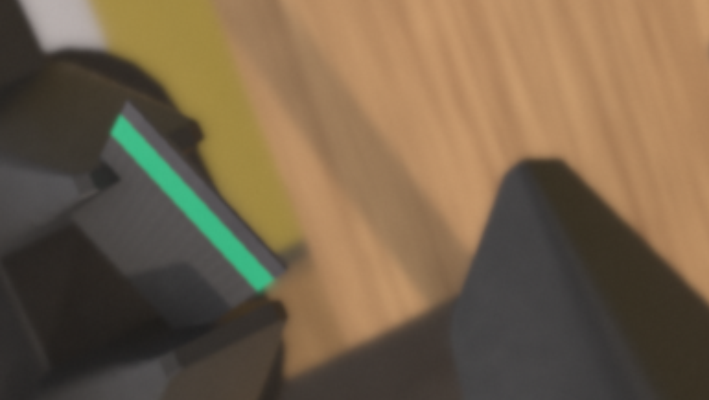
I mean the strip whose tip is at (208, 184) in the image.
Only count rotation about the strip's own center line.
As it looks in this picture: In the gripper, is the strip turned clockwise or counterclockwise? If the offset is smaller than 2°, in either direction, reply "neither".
Counterclockwise

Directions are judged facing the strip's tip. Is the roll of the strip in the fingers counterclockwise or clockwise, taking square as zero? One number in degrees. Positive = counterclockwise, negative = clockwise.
16

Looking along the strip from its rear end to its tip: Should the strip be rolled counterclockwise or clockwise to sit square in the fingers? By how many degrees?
Counterclockwise, 16°
